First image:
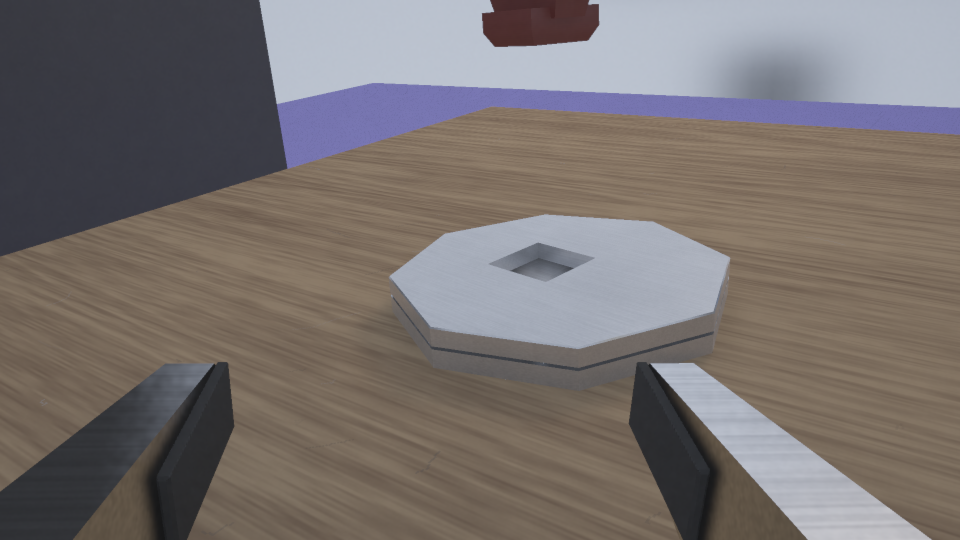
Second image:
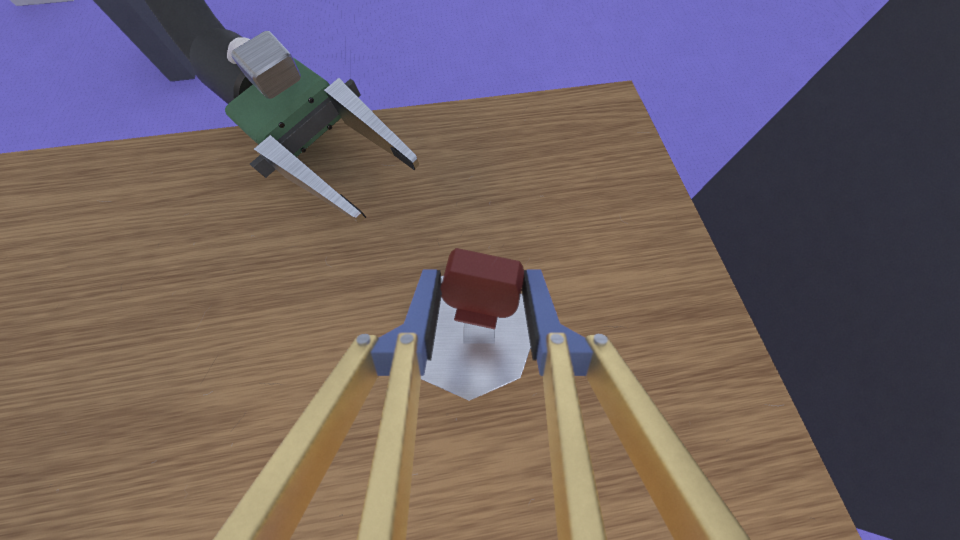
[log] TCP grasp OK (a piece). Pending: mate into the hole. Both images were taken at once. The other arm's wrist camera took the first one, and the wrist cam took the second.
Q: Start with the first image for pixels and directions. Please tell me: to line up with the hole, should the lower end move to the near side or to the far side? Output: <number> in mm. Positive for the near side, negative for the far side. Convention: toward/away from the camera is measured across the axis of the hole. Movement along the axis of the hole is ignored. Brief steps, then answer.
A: The first image: lower end at [540, 43], hole at [541, 260]
The second image: lower end at [478, 307], hole at [479, 327]
Let g be the gap along the axis, d the offset away from the first image's camera, and s the offset to the right in the first image
s ≈ 1.9 mm
In the first image it looks 63.4 mm out along the axis: 0.93 g + 0.37 d = 63.4
In the second image it looks 12.3 mm out along the axis: 0.22 g - 0.75 d - 0.62 s = 12.3
Solving: g = 67.5 mm, d = 1.8 mm
Answer: 1.8
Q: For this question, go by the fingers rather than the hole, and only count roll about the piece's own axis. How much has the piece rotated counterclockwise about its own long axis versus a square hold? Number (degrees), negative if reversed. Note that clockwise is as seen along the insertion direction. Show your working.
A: Across its lower end, its midline runs from [513, 46] to [566, 41]
Square in the fingers, that would run from [518, 46] to [562, 41]
So it's rolled about 12° clockwise
Answer: -12
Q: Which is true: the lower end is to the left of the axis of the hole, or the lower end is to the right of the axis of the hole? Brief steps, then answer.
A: Lower end at [540, 43], hole at [541, 260]
Gap along the axis ≈ 67.4 mm
Pushed straight in, it lands at [547, 258]
Its miss has a component of 5.7 px right
Scale that way ≈ 3.08 px/mm
Offset = 5.7 / 3.08 = 1.9 mm
Answer: right
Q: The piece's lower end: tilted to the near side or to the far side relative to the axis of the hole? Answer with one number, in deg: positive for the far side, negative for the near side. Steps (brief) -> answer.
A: If it were straight, the piece would be seen about 85° from end-on
It's seen about 88° from end-on
Its rear end leans 88 - 85 = 3° to the far side, so its lower end points to the near side
Answer: -3
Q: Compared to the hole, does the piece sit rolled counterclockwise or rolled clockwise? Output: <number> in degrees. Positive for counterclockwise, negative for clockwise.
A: -11
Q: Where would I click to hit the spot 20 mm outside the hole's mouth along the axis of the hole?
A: [539, 201]
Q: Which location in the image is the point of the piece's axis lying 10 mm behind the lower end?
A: [539, 7]
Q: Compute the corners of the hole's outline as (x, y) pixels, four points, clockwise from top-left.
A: [487, 264], [537, 242], [595, 257], [545, 282]
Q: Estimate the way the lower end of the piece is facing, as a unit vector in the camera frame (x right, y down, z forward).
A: [0.07, 0.94, 0.32]
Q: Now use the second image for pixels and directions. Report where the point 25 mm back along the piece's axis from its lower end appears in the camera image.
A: [480, 295]
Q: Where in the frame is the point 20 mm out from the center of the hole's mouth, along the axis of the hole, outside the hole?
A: [479, 321]
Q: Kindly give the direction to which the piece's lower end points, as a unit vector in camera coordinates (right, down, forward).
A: [-0.05, 0.36, 0.93]
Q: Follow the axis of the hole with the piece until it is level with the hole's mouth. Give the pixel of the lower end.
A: [479, 331]
